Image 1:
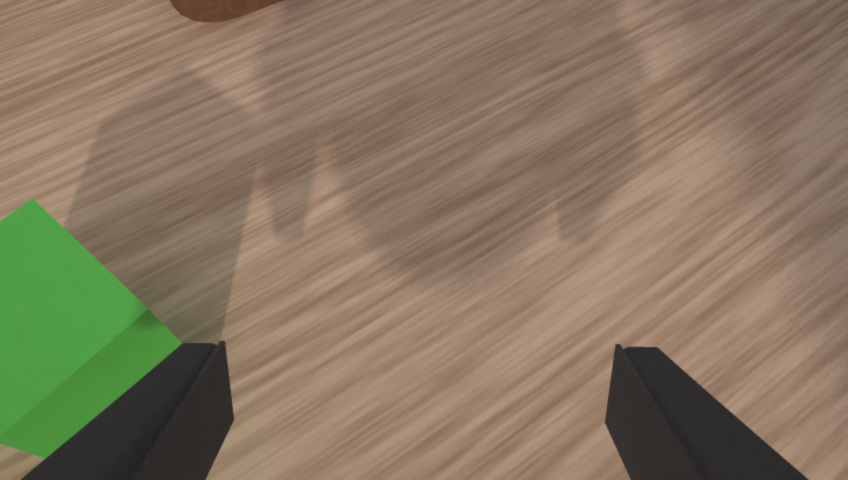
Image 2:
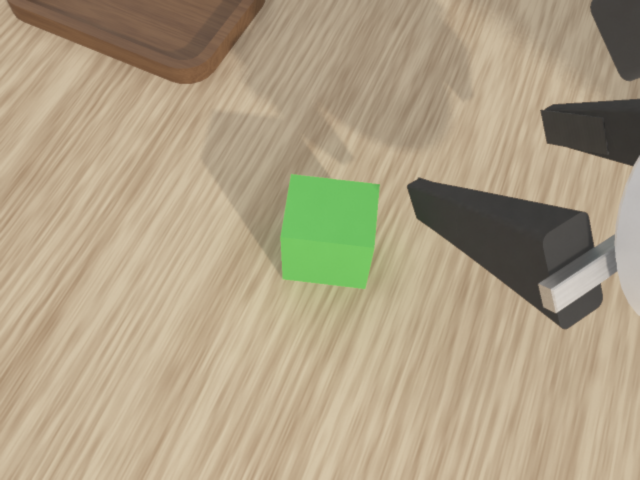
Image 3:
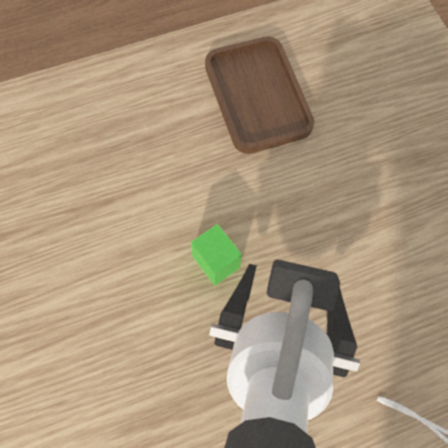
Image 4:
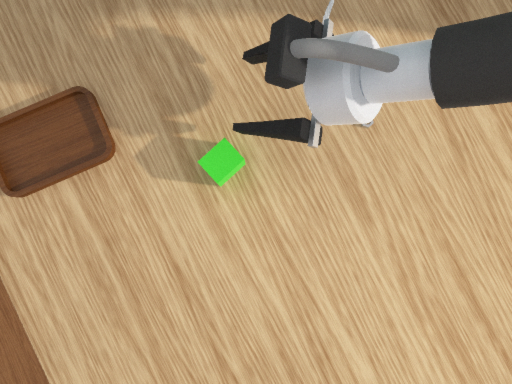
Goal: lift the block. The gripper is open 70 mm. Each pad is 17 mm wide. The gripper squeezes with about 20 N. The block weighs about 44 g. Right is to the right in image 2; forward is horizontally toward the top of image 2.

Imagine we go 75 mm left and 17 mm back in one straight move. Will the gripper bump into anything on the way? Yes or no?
Yes
